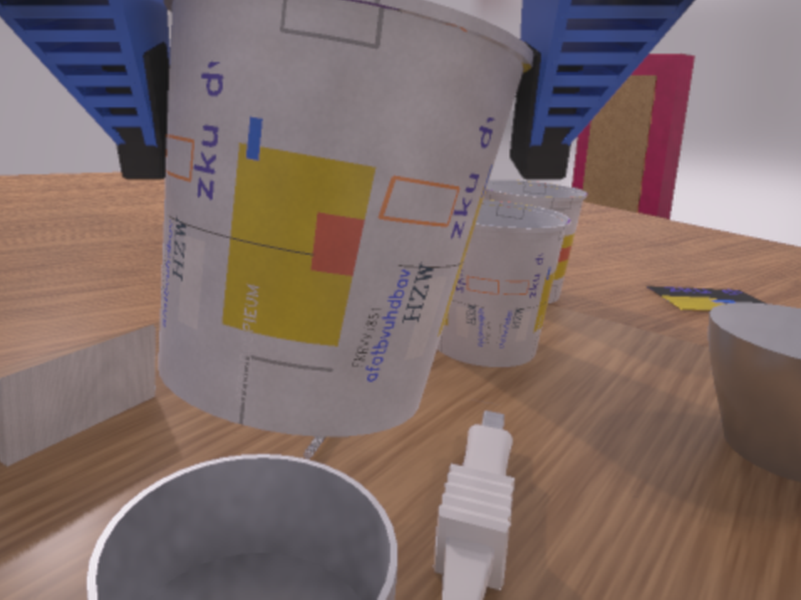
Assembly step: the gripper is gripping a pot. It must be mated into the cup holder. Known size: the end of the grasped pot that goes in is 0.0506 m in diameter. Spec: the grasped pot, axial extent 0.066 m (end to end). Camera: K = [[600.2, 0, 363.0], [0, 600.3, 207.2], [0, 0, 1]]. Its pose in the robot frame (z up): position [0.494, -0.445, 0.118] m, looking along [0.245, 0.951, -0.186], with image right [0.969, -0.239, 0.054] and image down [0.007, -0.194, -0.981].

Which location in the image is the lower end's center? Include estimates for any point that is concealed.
[292, 374]
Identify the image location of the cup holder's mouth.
[249, 541]
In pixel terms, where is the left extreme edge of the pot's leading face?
[161, 358]
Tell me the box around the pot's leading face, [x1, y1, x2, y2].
[159, 332, 419, 436]
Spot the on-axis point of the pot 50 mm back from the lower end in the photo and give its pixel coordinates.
[336, 121]
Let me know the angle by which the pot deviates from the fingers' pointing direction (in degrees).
23°
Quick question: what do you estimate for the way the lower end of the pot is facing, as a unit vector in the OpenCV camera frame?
[-0.18, 0.98, 0.07]
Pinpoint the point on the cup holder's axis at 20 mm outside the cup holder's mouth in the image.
[251, 450]
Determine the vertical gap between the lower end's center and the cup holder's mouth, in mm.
34 mm
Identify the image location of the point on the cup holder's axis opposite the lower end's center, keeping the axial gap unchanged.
[253, 385]
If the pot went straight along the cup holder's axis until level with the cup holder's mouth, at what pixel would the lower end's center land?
[287, 525]
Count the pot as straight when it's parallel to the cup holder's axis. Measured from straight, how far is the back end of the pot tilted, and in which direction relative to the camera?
5°, away from the camera
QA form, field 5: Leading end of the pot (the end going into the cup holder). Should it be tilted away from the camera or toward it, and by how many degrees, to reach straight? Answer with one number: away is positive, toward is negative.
5°
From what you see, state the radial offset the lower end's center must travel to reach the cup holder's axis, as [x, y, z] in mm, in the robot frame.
[-7.9, -3.3, 0.0]
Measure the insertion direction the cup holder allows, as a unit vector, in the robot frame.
[0.00, 0.00, -1.00]
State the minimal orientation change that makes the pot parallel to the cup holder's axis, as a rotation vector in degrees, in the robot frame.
[5, -8, 0]
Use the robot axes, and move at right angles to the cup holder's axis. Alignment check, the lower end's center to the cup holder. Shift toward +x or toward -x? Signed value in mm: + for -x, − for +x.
8
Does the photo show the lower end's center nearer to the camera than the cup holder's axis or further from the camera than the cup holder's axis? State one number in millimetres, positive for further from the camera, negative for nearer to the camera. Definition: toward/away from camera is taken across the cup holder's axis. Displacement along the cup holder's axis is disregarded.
4
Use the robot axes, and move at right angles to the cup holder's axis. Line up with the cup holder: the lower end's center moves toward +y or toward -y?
-y
